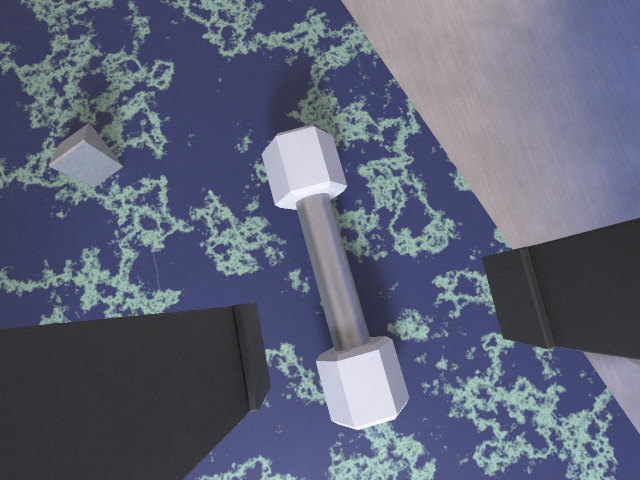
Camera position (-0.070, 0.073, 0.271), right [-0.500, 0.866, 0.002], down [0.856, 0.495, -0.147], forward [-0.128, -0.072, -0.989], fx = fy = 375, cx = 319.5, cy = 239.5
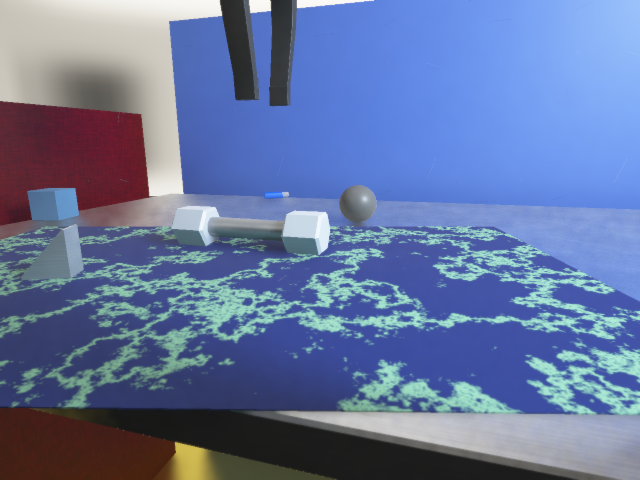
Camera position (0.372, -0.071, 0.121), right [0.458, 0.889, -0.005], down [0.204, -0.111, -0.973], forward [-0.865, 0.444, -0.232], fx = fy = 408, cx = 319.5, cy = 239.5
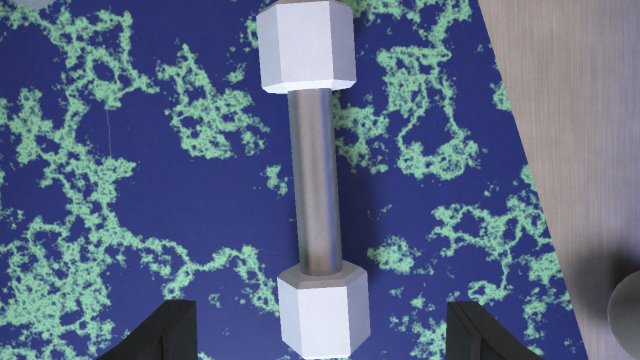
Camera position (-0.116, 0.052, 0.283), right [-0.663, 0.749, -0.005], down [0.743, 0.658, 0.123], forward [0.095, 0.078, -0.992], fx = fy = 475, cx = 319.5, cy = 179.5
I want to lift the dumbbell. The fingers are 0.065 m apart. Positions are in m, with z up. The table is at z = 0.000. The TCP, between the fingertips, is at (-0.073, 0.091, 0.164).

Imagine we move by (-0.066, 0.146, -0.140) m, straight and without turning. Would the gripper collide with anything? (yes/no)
yes
